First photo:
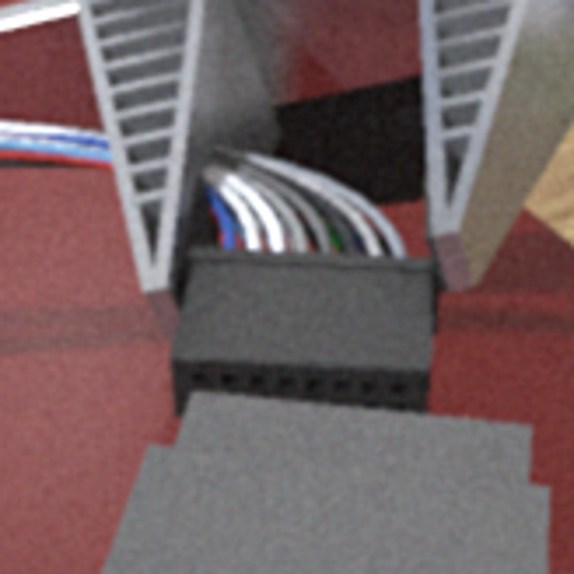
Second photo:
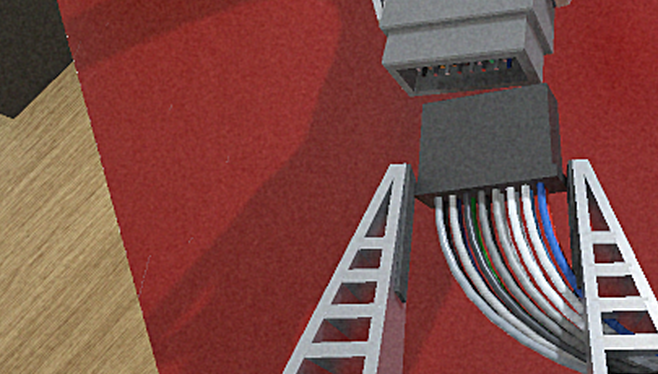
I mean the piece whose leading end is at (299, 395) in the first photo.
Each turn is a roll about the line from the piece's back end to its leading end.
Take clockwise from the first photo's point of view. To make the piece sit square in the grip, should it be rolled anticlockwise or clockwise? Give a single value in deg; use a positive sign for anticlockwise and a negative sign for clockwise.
17
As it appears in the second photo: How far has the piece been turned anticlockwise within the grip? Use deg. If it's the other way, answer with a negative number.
17
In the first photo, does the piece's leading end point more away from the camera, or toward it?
Toward
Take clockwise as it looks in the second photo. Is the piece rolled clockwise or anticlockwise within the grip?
Anticlockwise
